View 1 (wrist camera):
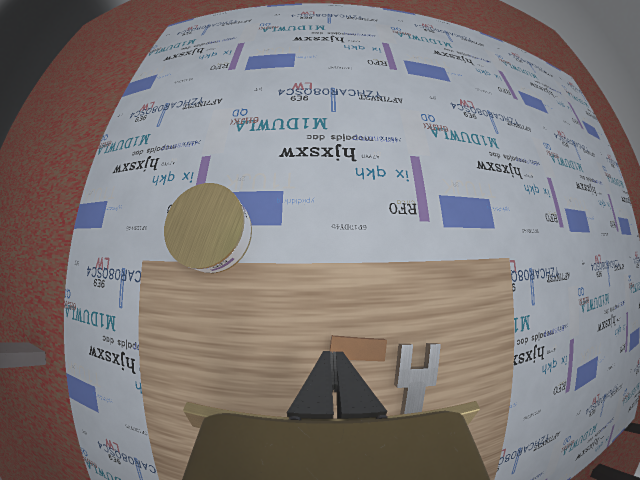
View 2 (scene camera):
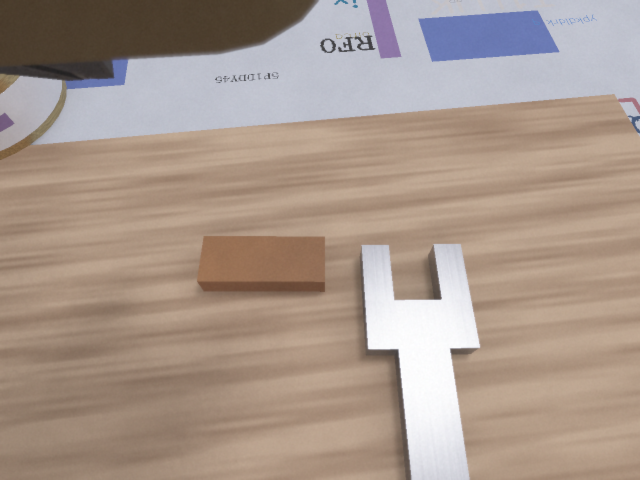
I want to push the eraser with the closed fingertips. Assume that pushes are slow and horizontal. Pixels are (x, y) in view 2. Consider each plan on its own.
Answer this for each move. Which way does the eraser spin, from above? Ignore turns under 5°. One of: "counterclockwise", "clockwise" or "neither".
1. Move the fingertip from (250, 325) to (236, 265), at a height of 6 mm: clockwise
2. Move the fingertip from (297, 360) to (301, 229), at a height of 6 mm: counterclockwise
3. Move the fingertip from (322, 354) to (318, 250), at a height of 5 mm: counterclockwise
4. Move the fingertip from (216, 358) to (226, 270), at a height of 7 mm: clockwise
